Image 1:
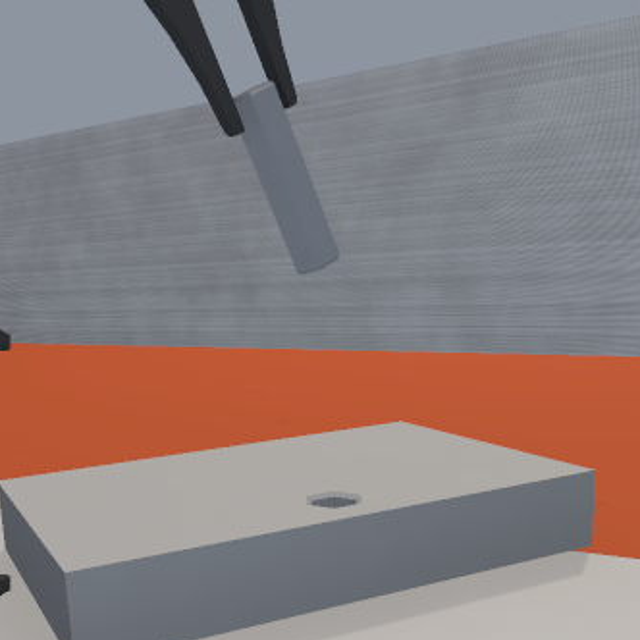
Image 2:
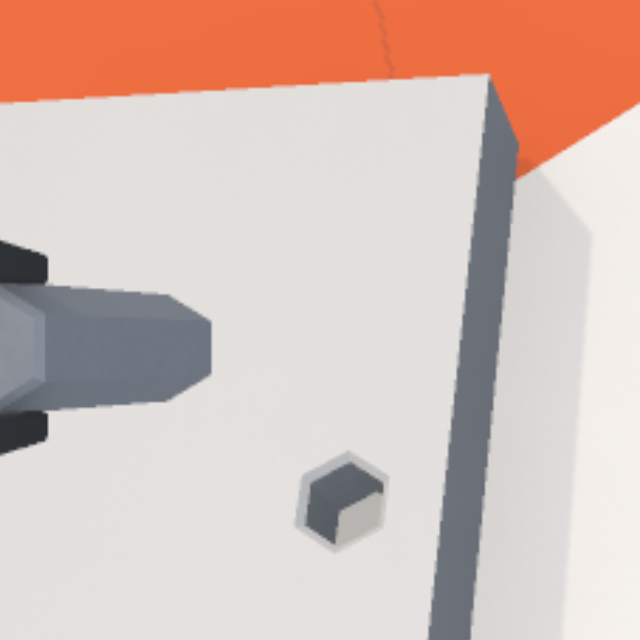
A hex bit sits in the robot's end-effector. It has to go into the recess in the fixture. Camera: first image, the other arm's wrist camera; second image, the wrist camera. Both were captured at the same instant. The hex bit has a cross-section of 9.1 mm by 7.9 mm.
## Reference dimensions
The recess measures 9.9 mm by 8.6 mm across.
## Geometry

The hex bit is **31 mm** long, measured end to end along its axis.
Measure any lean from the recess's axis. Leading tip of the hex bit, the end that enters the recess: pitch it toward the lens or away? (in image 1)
Toward the lens
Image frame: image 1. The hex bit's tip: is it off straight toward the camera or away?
Away, by 15°.
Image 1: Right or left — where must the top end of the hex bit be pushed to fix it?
It must be pushed to the right.
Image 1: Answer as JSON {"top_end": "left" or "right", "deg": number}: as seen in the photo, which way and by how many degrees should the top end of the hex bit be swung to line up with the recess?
{"top_end": "right", "deg": 19}
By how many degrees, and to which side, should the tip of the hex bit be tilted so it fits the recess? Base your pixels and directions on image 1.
19° to the left
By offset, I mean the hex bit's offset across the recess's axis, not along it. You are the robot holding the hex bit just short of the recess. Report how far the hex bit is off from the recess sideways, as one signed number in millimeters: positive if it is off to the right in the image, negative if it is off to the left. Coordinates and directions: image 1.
-1 mm
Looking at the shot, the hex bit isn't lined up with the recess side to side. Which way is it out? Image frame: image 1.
Left
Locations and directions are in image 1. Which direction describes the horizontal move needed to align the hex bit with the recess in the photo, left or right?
Right
